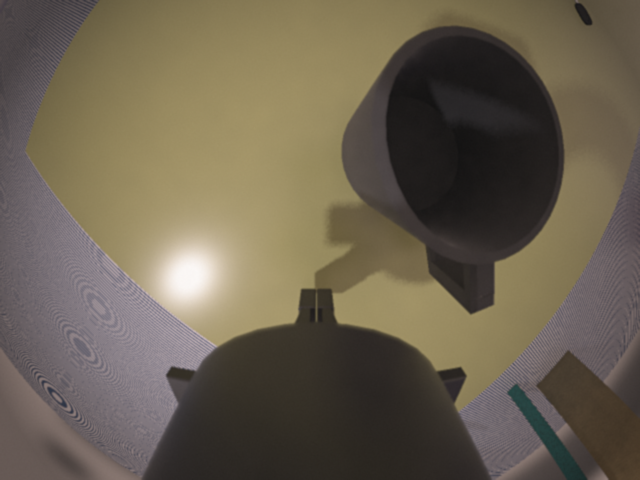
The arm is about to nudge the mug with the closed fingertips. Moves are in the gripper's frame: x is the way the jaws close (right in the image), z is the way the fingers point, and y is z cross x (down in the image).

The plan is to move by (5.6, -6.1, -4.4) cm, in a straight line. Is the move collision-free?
No

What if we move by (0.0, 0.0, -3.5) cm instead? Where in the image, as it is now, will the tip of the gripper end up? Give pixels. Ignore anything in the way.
(316, 335)

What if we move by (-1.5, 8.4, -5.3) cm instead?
(290, 458)

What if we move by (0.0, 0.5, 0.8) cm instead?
(316, 300)

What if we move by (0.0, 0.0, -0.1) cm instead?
(316, 299)

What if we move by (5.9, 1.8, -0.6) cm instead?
(414, 326)
